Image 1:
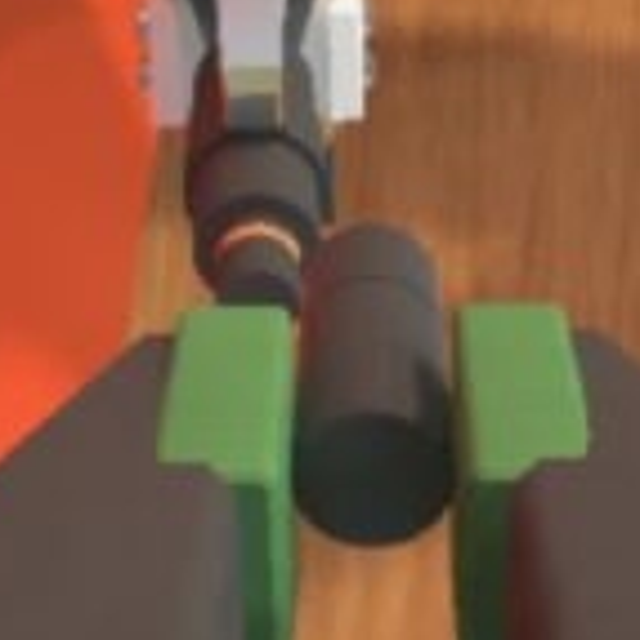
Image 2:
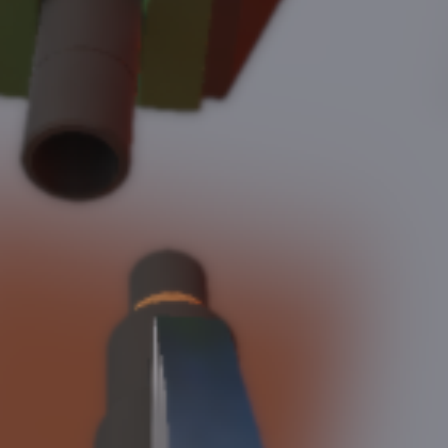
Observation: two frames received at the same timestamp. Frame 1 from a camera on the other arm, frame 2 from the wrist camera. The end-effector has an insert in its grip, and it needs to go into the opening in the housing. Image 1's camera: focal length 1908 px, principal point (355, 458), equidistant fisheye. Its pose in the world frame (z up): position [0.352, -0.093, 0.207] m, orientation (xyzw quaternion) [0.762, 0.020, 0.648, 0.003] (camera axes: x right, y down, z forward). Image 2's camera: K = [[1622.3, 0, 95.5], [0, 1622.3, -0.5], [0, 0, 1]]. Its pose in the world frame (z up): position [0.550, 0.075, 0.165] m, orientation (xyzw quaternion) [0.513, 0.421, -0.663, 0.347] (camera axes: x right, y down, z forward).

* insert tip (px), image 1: (258, 307)
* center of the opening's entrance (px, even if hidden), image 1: (370, 283)
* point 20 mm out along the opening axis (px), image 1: (369, 197)
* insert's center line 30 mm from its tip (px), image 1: (254, 156)
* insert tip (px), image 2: (167, 278)
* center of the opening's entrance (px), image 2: (75, 164)
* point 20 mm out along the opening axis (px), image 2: (58, 318)
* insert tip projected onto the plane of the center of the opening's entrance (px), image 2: (169, 215)
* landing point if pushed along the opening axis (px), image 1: (253, 349)

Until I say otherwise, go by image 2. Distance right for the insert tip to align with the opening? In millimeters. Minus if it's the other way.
-9.6

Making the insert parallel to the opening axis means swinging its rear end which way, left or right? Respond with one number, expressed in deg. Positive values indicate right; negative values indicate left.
-3.3

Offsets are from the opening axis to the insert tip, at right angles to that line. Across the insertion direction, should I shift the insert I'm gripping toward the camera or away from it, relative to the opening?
I should shift it toward the camera.

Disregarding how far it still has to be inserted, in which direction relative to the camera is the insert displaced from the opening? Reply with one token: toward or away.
away

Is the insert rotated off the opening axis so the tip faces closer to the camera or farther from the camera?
farther

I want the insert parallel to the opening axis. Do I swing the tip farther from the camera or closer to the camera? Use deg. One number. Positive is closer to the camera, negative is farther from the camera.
6.8
